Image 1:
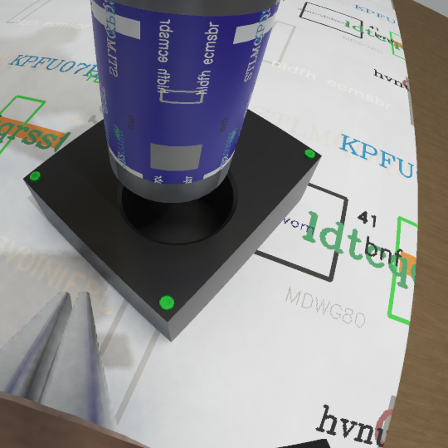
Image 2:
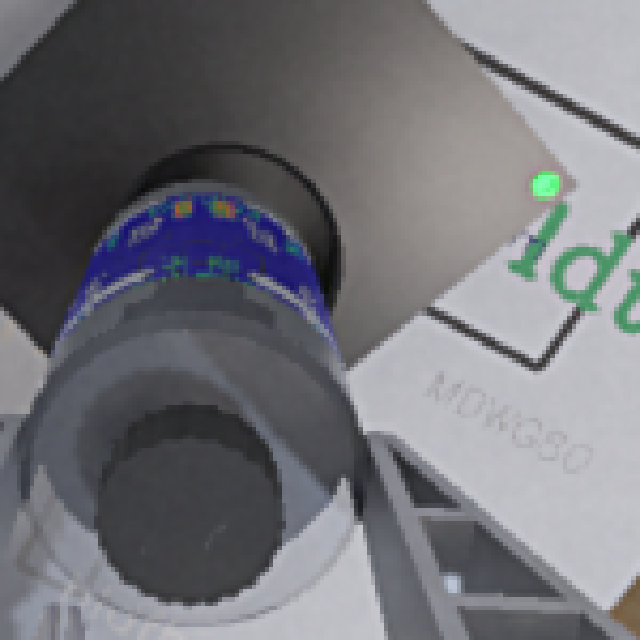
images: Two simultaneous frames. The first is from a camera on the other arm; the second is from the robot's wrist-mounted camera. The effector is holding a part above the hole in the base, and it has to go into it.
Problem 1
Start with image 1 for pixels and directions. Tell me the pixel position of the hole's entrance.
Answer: (177, 190)
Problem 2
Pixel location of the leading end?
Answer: (170, 154)
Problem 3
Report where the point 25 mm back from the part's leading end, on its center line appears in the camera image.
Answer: (173, 110)
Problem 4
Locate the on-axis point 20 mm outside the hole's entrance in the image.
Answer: (176, 163)
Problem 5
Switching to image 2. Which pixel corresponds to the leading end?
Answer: (200, 293)
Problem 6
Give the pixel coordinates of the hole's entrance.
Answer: (221, 266)
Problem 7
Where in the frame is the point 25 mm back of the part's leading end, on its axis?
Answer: (198, 329)
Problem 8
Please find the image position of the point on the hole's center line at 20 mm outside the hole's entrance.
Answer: (214, 285)
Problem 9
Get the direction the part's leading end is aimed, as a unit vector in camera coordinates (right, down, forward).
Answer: [0.07, -0.38, 0.92]
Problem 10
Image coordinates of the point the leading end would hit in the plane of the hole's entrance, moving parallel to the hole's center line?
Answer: (210, 267)
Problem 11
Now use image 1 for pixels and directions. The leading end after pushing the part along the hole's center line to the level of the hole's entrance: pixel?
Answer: (171, 191)
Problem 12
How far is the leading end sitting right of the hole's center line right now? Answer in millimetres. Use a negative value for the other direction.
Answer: -2.6
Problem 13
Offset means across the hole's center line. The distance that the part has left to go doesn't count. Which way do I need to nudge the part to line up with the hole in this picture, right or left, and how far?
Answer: Right, 2.6 mm
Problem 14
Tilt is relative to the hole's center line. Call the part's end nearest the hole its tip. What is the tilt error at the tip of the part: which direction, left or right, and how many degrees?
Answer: Left, 4°
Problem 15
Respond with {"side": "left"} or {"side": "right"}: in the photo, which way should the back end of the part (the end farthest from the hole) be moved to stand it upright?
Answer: {"side": "left"}
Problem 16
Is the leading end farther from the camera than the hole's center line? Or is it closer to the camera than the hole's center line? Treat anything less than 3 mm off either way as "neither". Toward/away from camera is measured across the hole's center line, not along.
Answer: neither
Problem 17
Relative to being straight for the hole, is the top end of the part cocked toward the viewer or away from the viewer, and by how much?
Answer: Toward the viewer, 3°
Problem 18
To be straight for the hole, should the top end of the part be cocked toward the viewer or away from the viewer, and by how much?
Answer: Away from the viewer, 3°
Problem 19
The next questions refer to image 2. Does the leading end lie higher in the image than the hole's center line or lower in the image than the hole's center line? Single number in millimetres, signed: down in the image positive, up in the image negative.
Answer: 0.5
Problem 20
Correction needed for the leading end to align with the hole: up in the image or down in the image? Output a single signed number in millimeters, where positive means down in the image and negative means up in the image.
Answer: -0.5
